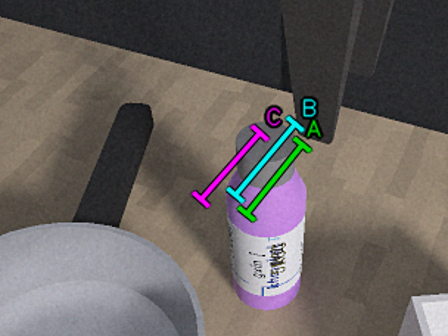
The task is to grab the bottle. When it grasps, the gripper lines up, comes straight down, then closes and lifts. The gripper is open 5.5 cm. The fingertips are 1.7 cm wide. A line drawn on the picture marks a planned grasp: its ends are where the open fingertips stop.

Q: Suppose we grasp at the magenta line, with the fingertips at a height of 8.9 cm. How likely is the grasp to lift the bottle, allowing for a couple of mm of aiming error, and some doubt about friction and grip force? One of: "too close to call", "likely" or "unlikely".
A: unlikely
